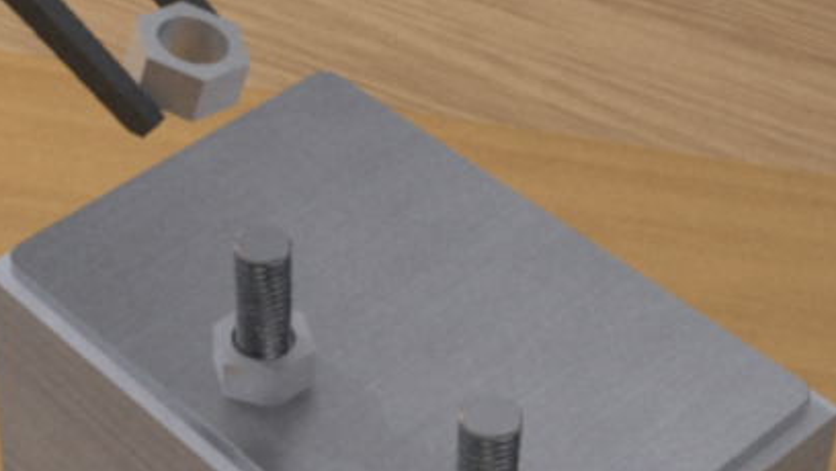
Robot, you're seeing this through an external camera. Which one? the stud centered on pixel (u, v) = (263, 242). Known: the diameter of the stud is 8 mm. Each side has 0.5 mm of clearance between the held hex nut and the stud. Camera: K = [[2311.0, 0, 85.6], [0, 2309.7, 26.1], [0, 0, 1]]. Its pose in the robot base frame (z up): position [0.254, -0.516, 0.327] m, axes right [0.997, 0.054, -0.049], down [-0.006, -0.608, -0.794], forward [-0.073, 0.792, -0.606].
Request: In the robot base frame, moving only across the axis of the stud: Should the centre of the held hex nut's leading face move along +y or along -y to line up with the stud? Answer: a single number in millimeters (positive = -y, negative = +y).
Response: -11

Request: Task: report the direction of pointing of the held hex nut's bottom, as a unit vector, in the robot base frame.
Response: [-0.26, 0.00, -0.97]

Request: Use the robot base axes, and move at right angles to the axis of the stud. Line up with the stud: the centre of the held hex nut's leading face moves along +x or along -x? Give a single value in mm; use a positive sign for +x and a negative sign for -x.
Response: 10

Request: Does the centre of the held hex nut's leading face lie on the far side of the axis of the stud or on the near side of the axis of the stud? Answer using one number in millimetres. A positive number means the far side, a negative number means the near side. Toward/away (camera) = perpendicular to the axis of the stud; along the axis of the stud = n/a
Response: -11

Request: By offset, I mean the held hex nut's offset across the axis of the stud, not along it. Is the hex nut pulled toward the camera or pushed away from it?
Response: pulled

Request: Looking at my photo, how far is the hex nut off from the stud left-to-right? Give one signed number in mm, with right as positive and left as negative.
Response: -10 mm

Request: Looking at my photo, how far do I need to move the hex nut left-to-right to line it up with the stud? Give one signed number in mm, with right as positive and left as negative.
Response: +10 mm

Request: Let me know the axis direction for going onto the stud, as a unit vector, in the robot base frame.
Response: [0.00, 0.00, -1.00]

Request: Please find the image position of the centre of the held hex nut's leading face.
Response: [180, 83]

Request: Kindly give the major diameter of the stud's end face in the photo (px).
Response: 57

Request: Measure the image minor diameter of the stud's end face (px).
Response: 39

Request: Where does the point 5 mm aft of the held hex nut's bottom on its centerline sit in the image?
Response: [189, 51]

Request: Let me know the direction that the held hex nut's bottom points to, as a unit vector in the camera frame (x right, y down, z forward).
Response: [-0.21, 0.77, 0.61]

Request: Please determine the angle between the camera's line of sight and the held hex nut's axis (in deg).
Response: 52

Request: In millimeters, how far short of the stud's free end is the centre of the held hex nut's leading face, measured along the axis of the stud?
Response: 36 mm

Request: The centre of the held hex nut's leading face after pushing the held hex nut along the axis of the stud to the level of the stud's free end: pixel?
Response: [186, 298]
